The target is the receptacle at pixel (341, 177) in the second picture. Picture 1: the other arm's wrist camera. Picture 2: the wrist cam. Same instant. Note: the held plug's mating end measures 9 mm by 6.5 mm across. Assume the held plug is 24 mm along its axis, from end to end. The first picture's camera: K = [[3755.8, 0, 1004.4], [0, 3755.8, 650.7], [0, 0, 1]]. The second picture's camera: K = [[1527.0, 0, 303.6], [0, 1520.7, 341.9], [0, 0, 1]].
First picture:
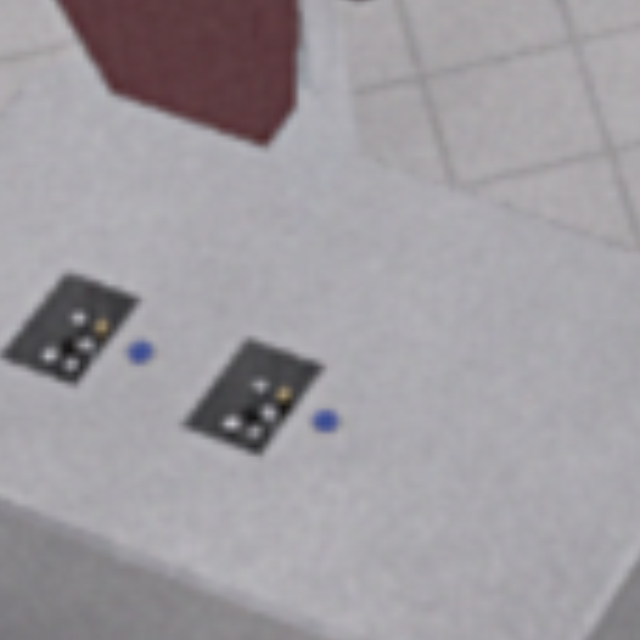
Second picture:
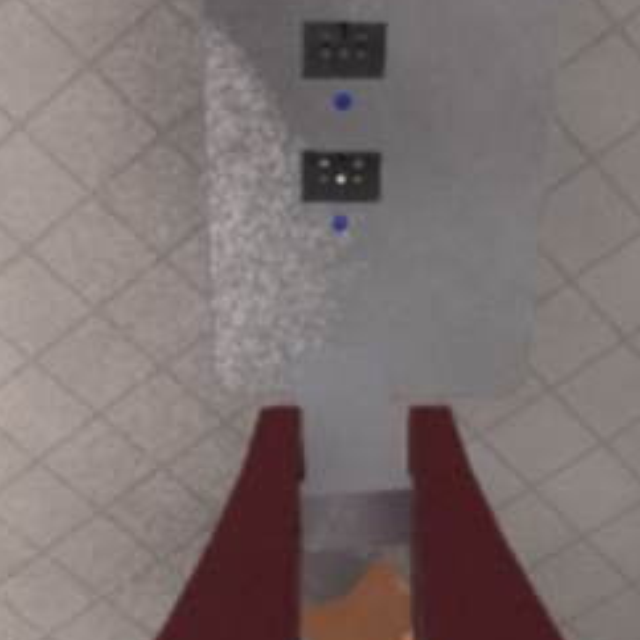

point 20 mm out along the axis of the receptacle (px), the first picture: (199, 215)
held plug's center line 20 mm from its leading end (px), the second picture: (354, 493)
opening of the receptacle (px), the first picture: (253, 395)
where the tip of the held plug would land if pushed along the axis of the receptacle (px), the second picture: (338, 240)
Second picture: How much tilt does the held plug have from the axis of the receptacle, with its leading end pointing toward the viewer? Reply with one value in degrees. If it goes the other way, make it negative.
0
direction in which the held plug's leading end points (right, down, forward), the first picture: [-0.01, 0.63, 0.78]
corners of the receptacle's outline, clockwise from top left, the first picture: (247, 336), (326, 365), (260, 456), (179, 426)
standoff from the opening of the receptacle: 27 mm
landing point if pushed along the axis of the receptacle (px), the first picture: (354, 435)
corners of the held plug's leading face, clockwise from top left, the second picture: (295, 349), (379, 344), (381, 392), (298, 398)
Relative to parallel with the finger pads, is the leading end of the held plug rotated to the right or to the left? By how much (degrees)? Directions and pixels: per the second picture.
left, 4 deg
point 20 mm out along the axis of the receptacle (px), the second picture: (341, 265)
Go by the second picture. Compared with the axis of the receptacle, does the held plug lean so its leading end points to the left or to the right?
left
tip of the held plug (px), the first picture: (286, 183)
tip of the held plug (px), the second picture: (338, 371)
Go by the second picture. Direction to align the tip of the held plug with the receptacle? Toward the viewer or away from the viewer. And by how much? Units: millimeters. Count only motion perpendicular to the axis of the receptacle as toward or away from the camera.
toward, 9 mm
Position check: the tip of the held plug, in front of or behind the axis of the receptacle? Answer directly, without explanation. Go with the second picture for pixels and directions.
behind
